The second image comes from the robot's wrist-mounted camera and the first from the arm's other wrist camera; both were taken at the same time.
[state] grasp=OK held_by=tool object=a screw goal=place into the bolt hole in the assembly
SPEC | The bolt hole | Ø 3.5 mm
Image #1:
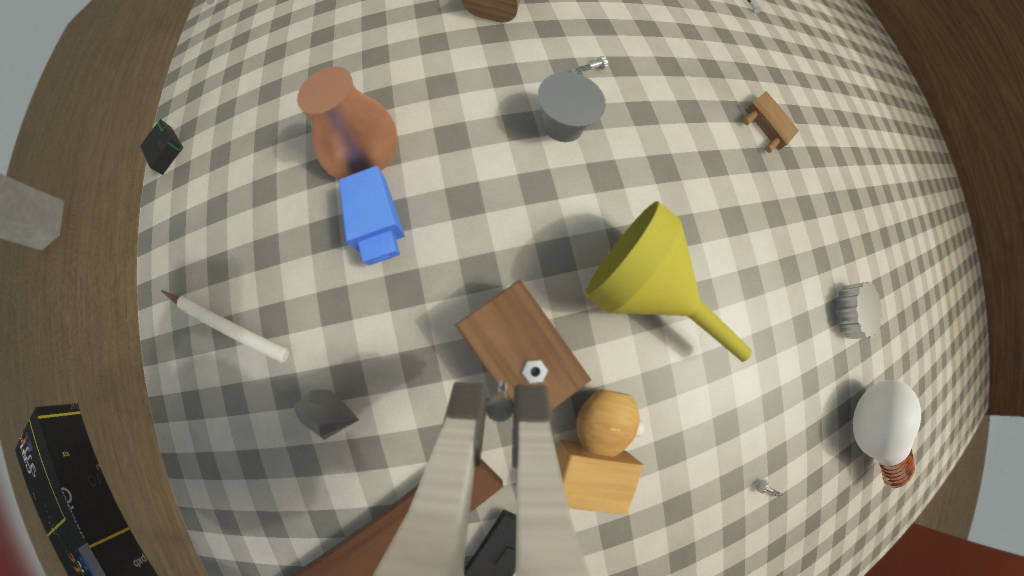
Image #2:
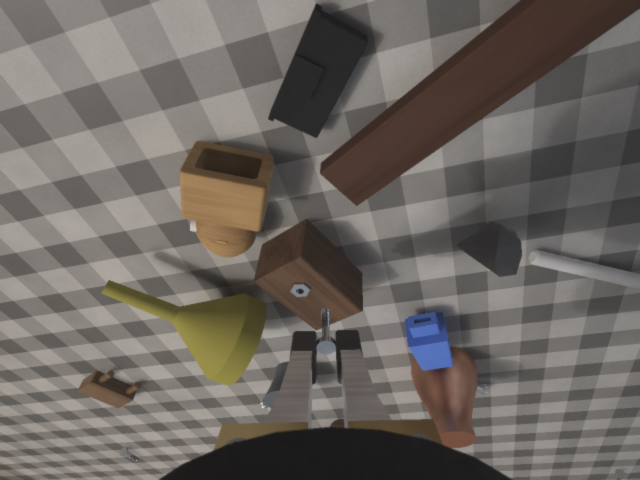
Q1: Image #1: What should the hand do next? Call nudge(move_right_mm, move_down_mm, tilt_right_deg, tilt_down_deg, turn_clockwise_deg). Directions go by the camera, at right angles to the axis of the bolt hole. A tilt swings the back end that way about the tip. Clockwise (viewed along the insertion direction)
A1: nudge(11.5, -2.7, 4, -11, 0)

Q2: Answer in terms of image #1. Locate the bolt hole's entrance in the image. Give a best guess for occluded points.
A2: (535, 371)

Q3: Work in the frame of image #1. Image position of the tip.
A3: (502, 384)

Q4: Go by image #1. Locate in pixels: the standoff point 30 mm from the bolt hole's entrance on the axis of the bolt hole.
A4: (550, 382)

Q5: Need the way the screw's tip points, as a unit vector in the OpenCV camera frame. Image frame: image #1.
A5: [0.01, -0.05, 1.00]

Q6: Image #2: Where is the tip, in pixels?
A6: (325, 310)

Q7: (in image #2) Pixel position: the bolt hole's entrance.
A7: (300, 291)

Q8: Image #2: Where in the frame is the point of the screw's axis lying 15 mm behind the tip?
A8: (325, 337)

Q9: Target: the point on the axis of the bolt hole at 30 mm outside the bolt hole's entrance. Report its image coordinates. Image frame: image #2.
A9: (292, 353)

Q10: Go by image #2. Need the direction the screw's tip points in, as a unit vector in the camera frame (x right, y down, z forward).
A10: [-0.01, -0.53, 0.85]

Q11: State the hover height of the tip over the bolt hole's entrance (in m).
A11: 0.0120 m

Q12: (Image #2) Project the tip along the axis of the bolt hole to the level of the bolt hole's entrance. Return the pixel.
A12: (326, 287)

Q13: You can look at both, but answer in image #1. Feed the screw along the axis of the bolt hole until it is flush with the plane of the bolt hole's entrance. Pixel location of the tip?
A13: (500, 380)

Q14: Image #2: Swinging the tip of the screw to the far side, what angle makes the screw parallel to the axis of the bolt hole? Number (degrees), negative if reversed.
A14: -11

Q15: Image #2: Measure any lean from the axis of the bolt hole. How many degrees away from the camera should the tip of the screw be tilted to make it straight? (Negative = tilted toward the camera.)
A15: -11°
